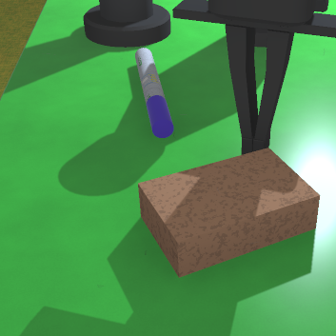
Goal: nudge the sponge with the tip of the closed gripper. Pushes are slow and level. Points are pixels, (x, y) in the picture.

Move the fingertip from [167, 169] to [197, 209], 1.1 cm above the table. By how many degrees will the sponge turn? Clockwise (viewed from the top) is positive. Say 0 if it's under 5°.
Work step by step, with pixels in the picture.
In the picture, it goes mostly down.
The center of mass is at [228, 206].
The push's line passes left of the center of mass.
Pushing down, left of the center of mass, turns it counterclockwise.
Answer: -27
